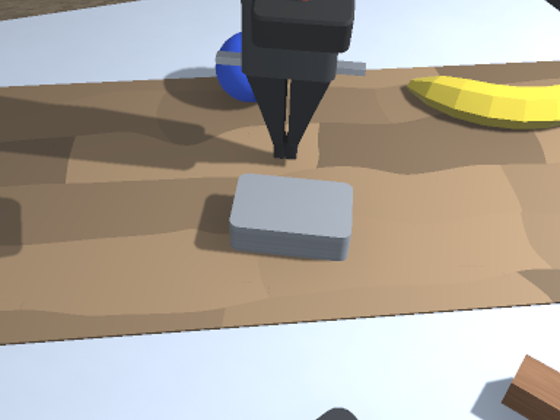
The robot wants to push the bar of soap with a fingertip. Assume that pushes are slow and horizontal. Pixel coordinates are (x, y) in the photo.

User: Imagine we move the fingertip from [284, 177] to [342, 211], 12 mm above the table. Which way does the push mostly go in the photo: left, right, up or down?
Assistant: right

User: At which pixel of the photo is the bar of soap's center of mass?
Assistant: [292, 216]

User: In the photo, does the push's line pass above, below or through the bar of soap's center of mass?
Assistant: Above it

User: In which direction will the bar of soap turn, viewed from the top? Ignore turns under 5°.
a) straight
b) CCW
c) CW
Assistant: c
